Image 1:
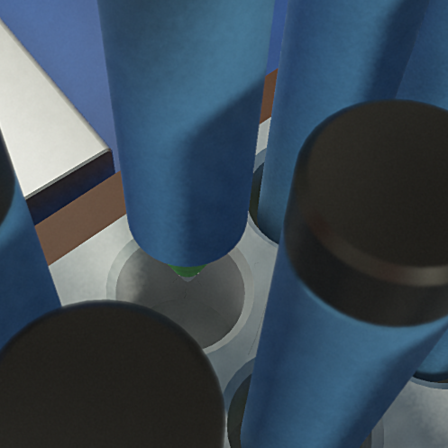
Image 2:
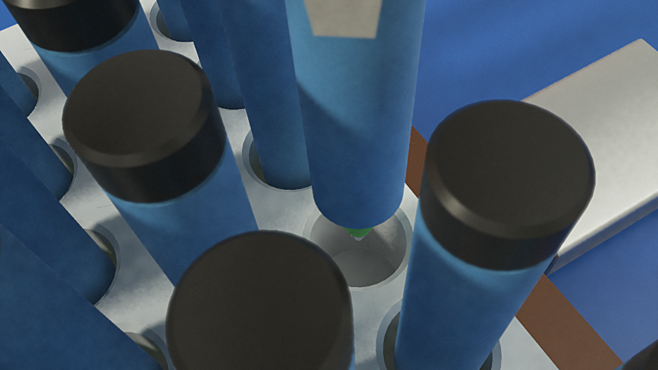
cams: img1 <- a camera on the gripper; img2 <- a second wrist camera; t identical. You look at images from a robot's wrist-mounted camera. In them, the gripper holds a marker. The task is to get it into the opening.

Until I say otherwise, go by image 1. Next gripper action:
It's lined up and straight, so guide it straight in.
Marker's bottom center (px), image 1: x=187, y=276
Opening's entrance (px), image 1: x=179, y=287
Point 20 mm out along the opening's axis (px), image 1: x=178, y=233
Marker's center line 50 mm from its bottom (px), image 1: x=186, y=96
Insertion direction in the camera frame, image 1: [0.05, 0.52, 0.85]
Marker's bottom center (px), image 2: x=358, y=237
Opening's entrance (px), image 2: x=357, y=238
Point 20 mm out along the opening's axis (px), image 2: x=356, y=196
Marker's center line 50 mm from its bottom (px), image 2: x=356, y=99
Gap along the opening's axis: 4 mm
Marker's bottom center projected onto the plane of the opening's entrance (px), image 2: x=358, y=243
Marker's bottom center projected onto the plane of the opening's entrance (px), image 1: x=187, y=285
